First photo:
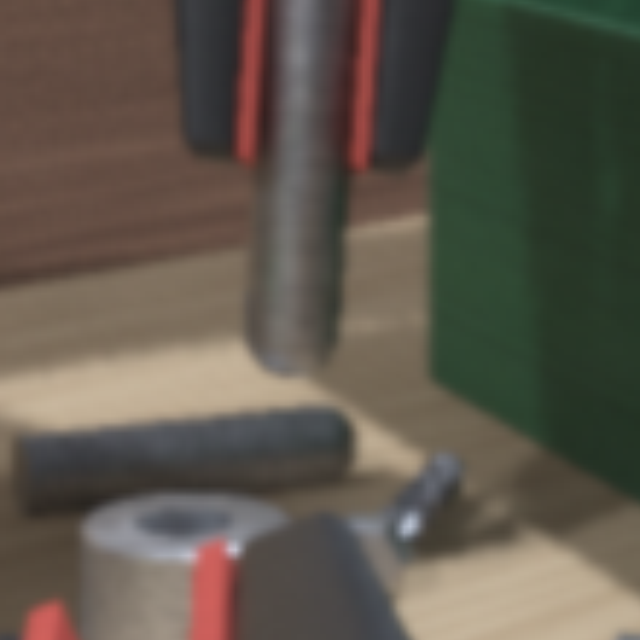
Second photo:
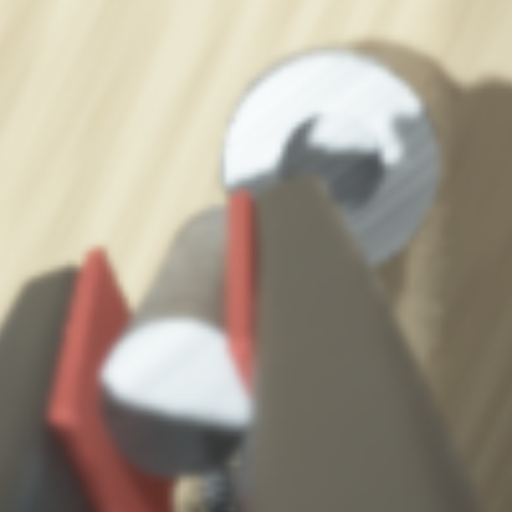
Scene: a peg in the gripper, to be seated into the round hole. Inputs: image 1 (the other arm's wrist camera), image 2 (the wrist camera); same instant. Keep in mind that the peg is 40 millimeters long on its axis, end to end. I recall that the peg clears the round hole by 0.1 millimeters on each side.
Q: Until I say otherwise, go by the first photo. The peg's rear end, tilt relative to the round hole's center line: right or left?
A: right
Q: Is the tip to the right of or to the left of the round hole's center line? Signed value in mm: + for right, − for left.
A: 10.2
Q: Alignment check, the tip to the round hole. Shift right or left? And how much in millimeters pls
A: left, 10.2 mm
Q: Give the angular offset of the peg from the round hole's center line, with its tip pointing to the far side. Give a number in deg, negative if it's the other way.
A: -1.2
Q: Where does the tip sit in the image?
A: (288, 376)
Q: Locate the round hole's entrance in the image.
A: (184, 522)
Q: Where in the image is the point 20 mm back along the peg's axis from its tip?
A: (302, 171)
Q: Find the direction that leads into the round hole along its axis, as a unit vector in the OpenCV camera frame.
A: [0.01, 0.99, 0.14]
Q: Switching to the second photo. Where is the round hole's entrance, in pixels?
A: (331, 165)
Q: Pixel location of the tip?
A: (230, 250)
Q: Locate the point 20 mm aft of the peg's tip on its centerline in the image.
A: (208, 314)
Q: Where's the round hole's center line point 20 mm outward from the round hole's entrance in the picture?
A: (342, 196)
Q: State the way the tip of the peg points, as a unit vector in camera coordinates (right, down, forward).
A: [0.02, -0.03, 1.00]
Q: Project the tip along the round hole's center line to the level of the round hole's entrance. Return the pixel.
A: (233, 224)
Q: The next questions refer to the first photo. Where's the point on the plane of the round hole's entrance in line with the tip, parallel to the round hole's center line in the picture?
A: (290, 516)
